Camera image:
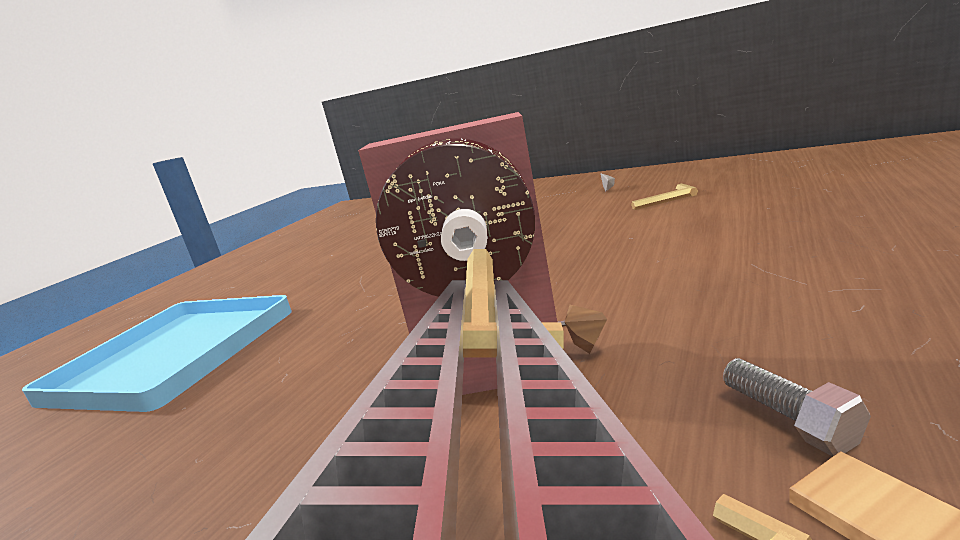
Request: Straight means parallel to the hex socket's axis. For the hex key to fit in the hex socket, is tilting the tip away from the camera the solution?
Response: Yes
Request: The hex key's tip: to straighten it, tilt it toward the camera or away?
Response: Away, by 1.8°.
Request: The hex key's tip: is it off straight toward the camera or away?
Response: Toward, by 1.8°.
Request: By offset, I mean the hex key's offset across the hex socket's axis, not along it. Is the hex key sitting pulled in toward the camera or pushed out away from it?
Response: Pushed out away from the camera, 1.6 mm.
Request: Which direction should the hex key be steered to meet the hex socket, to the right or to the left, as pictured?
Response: It should be steered to the left.
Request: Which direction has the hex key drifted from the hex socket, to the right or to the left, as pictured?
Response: It has drifted to the right.
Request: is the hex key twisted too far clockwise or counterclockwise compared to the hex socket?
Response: clockwise
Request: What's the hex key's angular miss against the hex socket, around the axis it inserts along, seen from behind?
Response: 11.6 degrees clockwise
